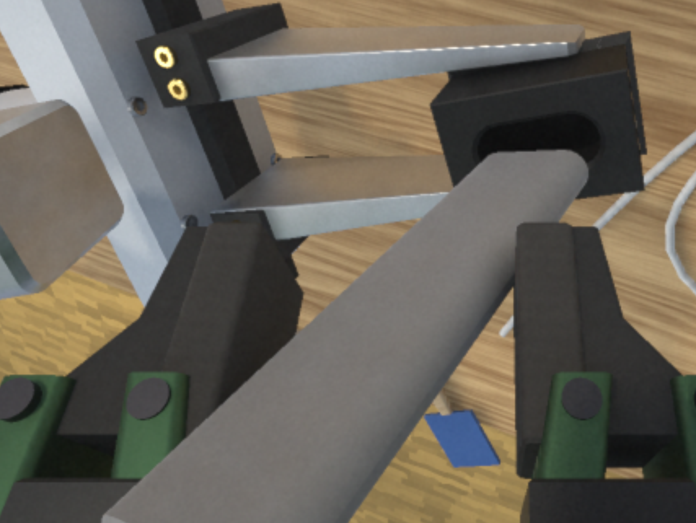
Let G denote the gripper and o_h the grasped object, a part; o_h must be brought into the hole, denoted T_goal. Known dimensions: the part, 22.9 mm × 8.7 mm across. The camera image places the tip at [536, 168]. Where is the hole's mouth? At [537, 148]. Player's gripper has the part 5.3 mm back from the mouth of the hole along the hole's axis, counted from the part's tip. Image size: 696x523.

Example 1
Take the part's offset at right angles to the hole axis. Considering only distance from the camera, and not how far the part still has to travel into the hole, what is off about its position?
It is too far from the camera

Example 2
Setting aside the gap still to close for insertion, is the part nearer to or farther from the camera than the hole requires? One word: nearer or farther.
farther

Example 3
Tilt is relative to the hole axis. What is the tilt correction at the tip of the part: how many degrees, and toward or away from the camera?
6° away from the camera

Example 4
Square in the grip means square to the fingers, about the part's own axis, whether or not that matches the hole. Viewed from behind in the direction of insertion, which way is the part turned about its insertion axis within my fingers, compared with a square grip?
Anticlockwise

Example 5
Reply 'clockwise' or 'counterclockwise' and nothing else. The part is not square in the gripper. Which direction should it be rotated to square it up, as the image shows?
clockwise

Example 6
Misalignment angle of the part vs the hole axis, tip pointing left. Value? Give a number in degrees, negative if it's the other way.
-15

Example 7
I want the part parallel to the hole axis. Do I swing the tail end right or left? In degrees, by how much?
15 deg right

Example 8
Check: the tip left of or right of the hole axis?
right
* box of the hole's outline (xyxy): [476, 116, 600, 178]
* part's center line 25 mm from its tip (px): [480, 231]
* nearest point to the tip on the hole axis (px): [534, 158]
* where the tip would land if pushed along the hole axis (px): [538, 158]
